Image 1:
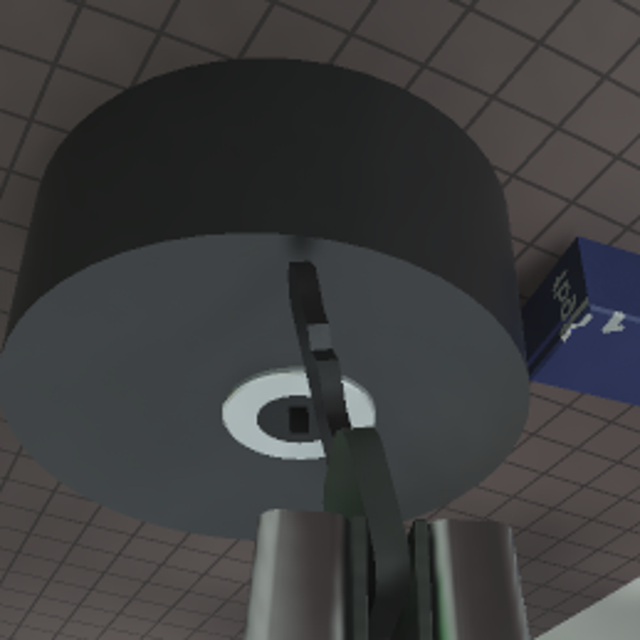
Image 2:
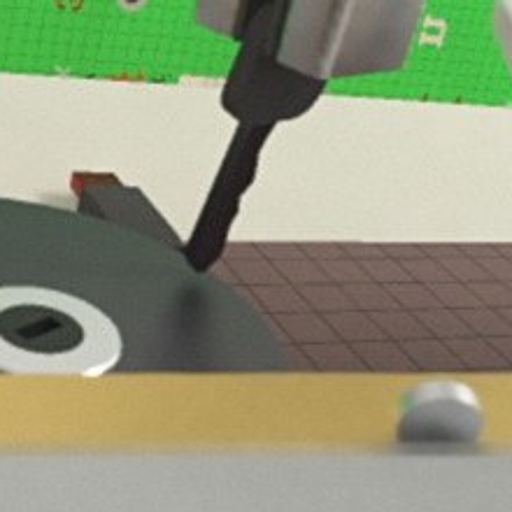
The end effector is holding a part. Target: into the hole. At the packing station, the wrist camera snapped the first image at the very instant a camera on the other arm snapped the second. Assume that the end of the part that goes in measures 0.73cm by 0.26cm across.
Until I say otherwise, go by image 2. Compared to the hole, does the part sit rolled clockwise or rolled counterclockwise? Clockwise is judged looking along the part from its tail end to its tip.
clockwise
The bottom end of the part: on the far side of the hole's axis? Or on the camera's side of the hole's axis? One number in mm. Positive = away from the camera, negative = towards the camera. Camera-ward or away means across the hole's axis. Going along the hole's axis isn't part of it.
29
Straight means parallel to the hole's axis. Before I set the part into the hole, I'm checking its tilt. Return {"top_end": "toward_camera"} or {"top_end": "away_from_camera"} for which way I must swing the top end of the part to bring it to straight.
{"top_end": "away_from_camera"}
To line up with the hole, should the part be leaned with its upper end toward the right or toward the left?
Its upper end should be leaned toward the left.
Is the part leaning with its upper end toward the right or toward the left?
Its upper end is leaning toward the right.
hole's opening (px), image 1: (298, 419)
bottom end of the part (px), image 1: (298, 267)
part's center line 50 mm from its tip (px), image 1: (382, 618)
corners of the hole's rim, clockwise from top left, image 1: (288, 405), (307, 405), (309, 433), (290, 433)
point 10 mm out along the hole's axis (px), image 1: (297, 474)
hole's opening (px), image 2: (39, 328)
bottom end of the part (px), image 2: (197, 267)
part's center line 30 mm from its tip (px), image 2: (263, 115)
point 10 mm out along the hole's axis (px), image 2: (51, 265)
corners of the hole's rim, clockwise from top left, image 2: (12, 331), (50, 316), (65, 325), (27, 341)
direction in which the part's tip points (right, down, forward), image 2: [-0.33, 0.87, 0.36]
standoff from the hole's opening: 0 mm
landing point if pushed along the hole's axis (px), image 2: (196, 270)
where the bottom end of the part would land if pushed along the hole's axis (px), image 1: (298, 264)
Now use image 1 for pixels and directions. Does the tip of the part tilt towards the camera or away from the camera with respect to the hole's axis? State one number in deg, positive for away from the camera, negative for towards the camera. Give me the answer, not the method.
-0.3
